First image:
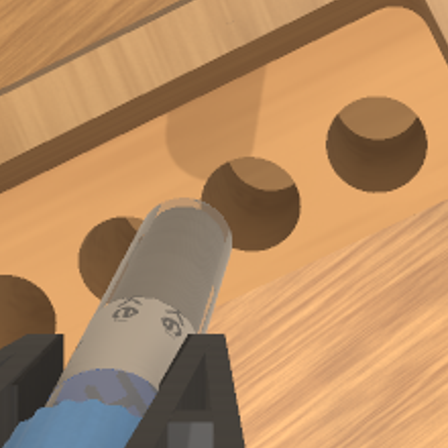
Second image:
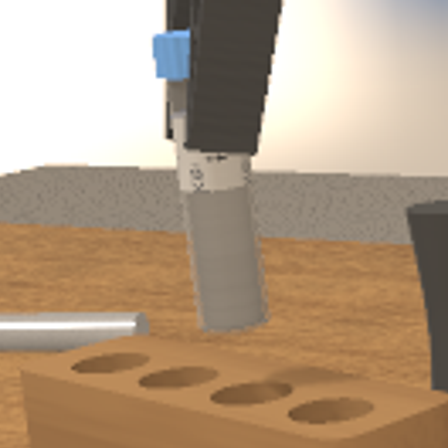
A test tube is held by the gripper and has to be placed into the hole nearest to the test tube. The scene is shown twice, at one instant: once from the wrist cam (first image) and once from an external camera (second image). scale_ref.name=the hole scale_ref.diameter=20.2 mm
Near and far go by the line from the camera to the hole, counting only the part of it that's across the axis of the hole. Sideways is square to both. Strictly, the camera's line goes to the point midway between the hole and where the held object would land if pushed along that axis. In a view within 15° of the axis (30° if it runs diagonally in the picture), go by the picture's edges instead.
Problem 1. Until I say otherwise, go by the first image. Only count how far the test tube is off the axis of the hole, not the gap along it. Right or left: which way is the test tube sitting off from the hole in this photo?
left

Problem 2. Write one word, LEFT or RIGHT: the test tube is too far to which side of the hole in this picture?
LEFT

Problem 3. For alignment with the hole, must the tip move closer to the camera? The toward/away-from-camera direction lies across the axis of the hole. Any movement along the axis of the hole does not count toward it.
yes

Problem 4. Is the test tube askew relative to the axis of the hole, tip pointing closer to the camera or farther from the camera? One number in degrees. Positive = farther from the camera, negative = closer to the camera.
-1

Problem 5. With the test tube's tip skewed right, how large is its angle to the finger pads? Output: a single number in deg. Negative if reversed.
-1

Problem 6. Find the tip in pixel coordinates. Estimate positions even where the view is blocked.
[186, 238]

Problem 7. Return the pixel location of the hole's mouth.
[250, 204]

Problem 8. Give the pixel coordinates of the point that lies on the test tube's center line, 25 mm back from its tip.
[156, 311]

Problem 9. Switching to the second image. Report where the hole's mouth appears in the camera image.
[251, 393]

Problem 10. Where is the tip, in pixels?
[235, 326]

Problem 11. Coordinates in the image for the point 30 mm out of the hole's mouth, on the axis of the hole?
[239, 273]

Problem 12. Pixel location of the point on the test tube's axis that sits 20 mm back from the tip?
[224, 247]

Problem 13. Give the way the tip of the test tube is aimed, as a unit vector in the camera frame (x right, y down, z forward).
[0.07, 0.97, 0.25]

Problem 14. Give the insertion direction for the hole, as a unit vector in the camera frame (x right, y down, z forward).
[0.05, 0.97, 0.22]

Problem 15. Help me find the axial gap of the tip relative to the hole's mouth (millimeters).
15.0

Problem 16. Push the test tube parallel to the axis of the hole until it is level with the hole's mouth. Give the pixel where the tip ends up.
[240, 384]

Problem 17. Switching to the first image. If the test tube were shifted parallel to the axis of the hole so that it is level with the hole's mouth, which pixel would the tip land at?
[201, 206]
